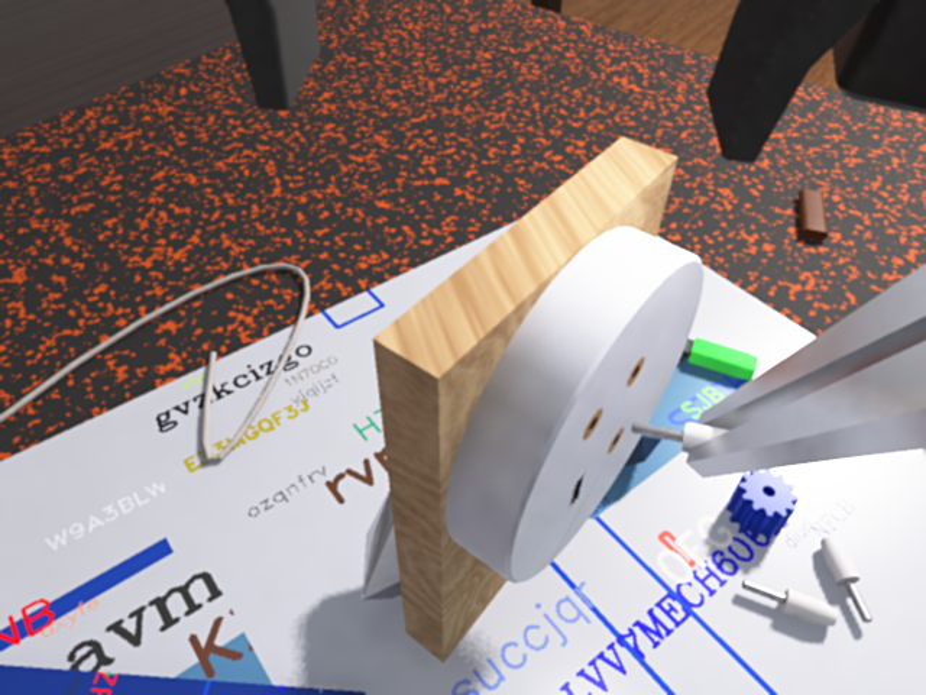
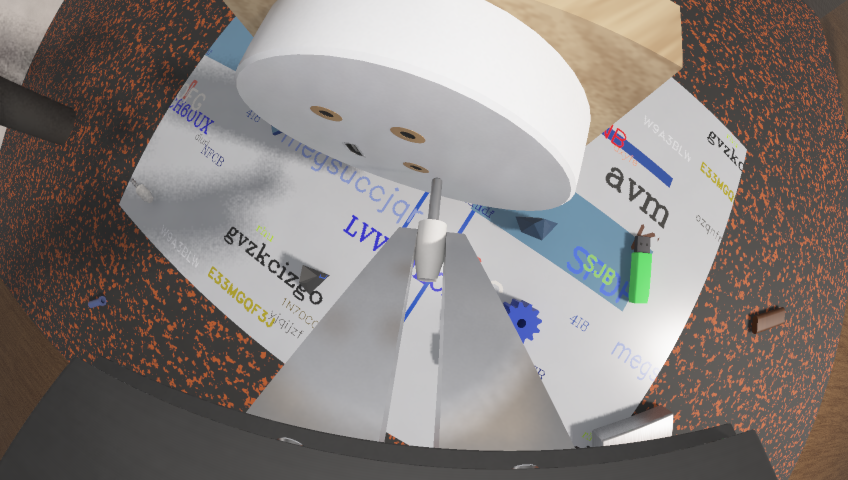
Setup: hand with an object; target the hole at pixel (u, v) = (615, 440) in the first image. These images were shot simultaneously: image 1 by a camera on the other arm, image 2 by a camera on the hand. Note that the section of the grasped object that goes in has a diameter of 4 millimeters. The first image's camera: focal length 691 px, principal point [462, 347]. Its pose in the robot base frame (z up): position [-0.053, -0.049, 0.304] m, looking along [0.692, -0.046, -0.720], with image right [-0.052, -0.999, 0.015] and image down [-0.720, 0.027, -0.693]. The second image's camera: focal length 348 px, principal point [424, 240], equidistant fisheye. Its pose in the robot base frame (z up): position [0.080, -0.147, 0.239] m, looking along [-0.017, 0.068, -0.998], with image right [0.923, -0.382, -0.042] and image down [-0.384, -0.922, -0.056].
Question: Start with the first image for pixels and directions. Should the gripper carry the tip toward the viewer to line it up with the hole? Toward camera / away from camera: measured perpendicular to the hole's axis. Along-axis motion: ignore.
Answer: Yes
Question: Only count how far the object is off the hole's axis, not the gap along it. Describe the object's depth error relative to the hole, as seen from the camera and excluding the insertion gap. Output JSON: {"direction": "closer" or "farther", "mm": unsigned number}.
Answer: {"direction": "farther", "mm": 6.0}
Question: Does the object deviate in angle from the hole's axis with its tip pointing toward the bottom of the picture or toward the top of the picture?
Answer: Down
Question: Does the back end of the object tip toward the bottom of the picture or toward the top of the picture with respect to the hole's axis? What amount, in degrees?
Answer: Up, 19°
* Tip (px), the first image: [632, 427]
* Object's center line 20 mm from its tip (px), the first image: [691, 438]
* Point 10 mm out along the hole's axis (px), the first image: [642, 455]
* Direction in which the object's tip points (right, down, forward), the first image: [-0.88, -0.14, 0.45]
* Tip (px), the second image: [437, 179]
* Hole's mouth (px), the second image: [415, 167]
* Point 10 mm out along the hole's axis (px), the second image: [407, 192]
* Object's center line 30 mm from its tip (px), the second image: [429, 256]
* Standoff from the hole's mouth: 1.7 mm
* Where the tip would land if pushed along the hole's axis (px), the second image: [438, 175]
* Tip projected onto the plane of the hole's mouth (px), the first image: [628, 425]
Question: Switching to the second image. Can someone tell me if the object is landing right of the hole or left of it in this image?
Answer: It's landing right of it.
